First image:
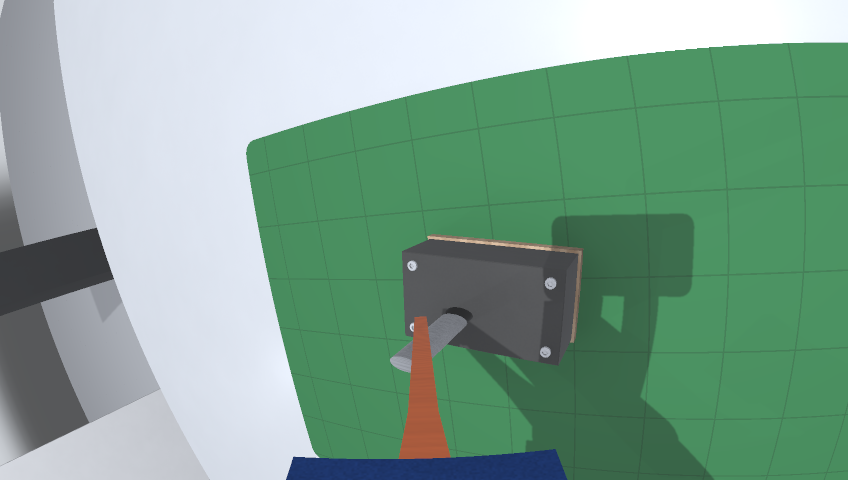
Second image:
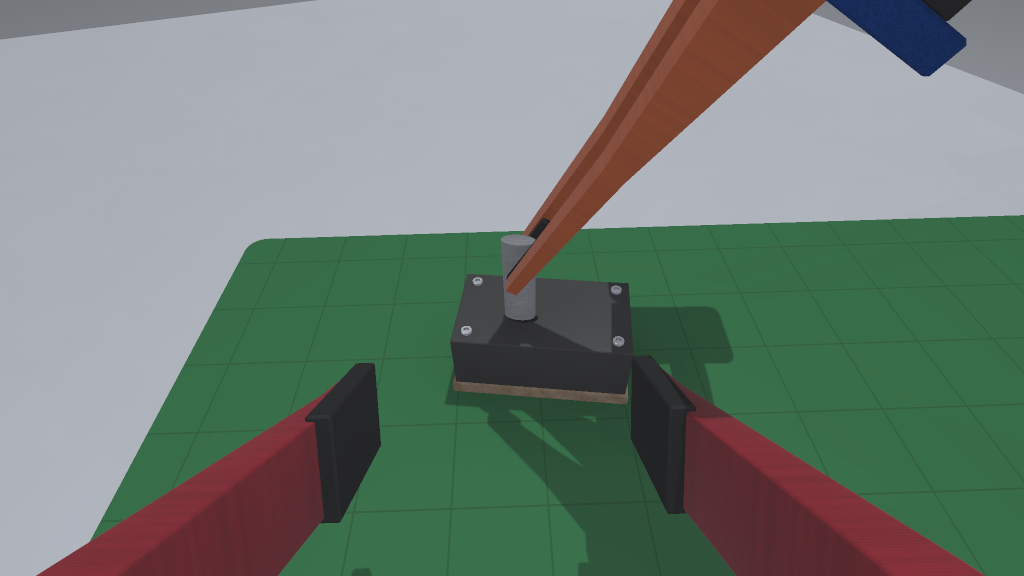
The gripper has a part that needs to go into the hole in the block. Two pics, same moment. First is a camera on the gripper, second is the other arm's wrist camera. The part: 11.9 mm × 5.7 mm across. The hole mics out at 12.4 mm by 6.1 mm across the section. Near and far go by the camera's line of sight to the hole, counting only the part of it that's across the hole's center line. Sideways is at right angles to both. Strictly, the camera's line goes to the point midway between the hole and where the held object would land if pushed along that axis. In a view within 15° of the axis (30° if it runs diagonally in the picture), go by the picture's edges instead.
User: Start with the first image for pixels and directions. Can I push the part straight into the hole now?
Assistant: No. Move the part 0.0005 m toward the top of the picture and 0.0018 m to the near side. Then push it straight in.
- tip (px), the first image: [453, 320]
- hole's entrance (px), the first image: [459, 314]
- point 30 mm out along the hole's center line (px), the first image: [423, 343]
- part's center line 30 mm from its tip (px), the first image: [417, 353]
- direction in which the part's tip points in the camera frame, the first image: [0.50, -0.26, 0.83]
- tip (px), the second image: [520, 314]
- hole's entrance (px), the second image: [522, 317]
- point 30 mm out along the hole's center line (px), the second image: [522, 260]
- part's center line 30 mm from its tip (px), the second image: [518, 258]
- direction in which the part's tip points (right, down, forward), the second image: [0.02, 0.69, 0.72]
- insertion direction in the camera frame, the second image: [0.02, 0.72, 0.69]
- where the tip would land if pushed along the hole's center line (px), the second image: [520, 320]
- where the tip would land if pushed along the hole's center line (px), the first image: [457, 317]
